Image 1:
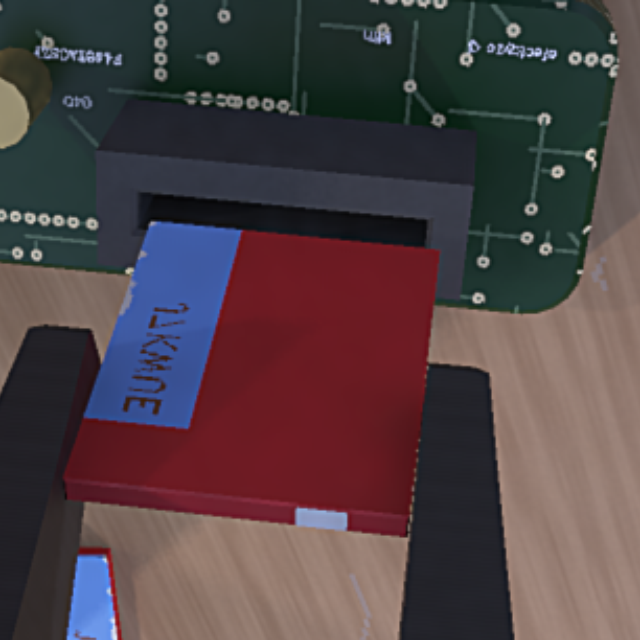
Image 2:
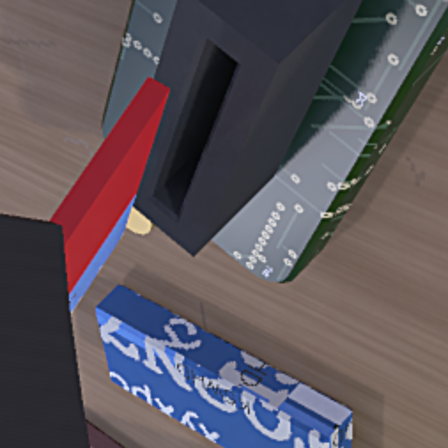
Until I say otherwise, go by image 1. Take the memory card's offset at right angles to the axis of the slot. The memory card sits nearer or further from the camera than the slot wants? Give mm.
Nearer, 1.7 mm.
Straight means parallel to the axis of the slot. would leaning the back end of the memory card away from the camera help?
no
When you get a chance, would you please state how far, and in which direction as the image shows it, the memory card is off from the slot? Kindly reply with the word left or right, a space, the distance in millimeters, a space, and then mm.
right 1.6 mm
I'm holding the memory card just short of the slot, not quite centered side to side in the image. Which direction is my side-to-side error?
Rightward.
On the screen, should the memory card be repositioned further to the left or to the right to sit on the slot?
It should be repositioned further to the left.
